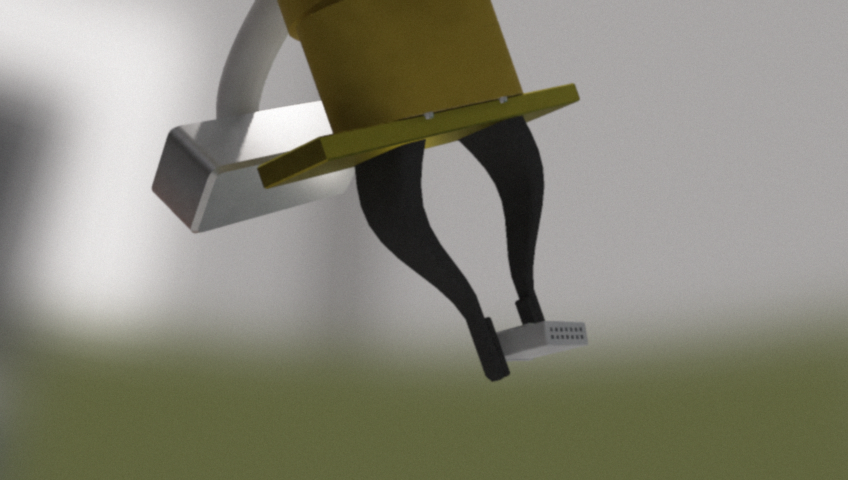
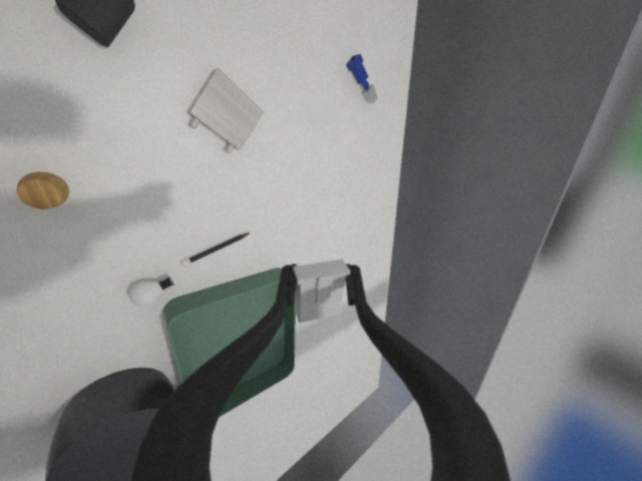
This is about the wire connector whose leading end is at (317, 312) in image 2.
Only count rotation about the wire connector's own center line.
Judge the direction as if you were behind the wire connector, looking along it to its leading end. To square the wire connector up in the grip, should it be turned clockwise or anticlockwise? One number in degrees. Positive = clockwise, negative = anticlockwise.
18
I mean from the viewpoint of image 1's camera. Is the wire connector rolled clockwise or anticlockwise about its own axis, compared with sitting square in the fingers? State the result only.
Clockwise
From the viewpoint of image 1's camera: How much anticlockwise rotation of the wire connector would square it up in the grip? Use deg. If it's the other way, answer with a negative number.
18
